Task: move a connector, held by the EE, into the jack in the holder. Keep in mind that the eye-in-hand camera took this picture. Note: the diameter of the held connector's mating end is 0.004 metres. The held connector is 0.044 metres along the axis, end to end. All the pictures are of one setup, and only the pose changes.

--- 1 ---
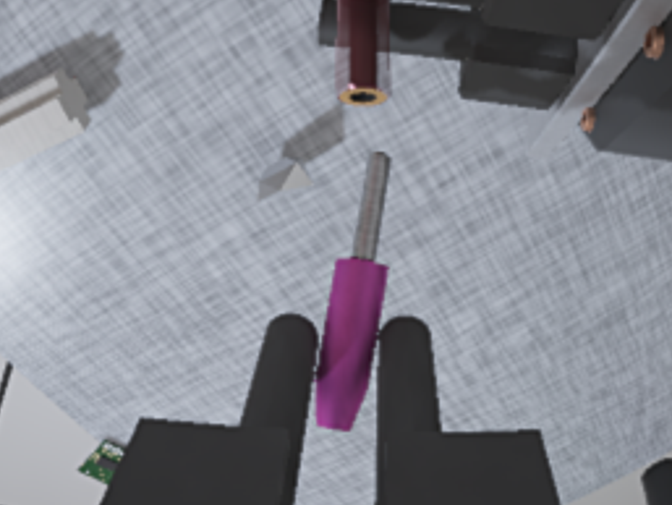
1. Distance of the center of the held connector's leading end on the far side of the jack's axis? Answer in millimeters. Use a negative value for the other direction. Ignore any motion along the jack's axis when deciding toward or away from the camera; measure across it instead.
+2.4
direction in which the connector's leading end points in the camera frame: [0.18, -0.96, 0.23]
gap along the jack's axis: 8.9 mm

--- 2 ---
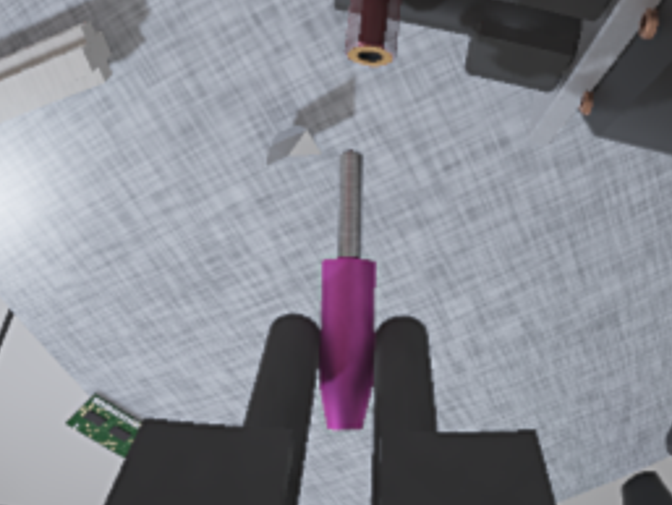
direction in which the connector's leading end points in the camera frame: [0.03, -0.96, 0.26]
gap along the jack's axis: 17.6 mm

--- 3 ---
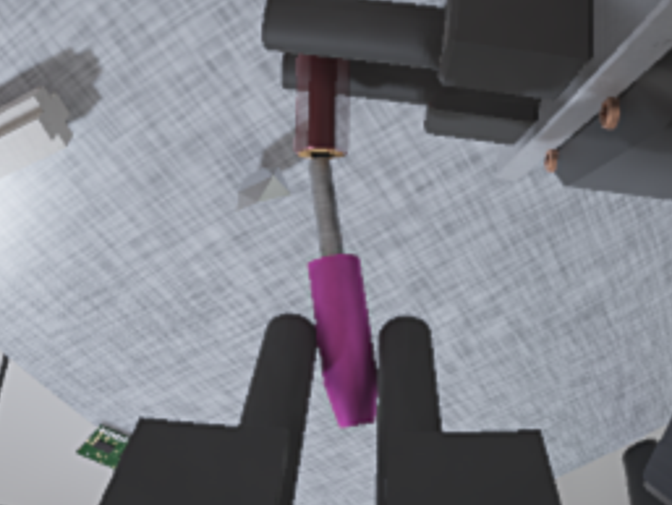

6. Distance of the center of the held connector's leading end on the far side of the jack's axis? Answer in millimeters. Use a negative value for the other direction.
+1.3
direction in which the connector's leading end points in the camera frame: [-0.13, -0.92, 0.37]
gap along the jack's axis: 0.5 mm

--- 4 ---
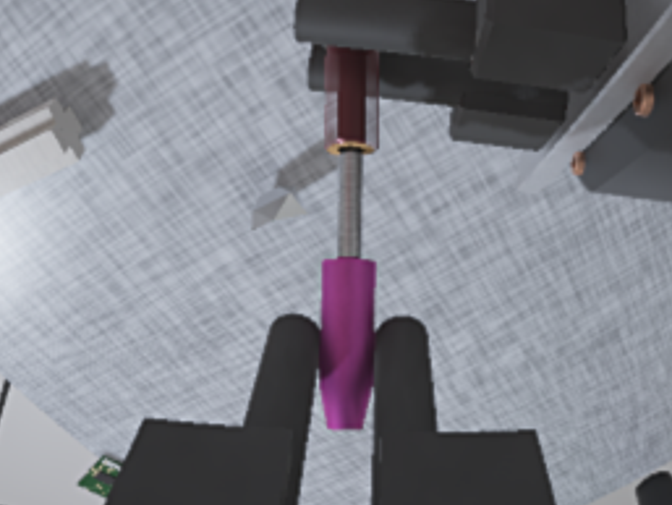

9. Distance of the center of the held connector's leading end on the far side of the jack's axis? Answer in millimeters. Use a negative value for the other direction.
0.0
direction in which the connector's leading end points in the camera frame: [0.03, -0.96, 0.26]
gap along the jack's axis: 0.4 mm

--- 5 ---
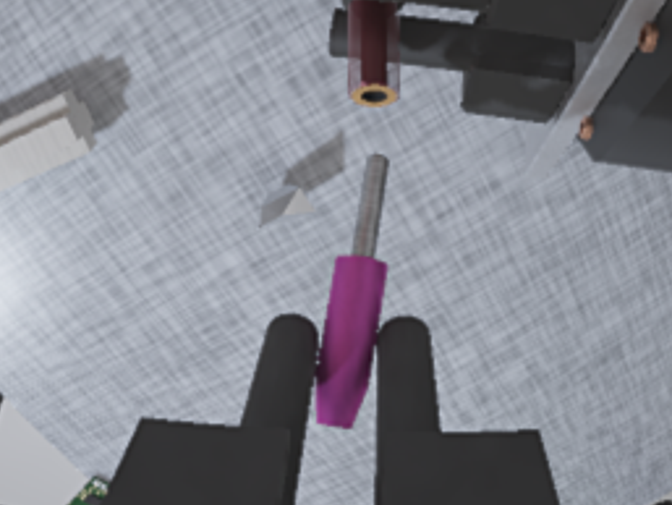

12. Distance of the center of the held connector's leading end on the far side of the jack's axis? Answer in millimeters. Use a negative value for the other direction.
+1.7
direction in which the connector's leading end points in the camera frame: [0.17, -0.93, 0.32]
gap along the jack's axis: 10.5 mm
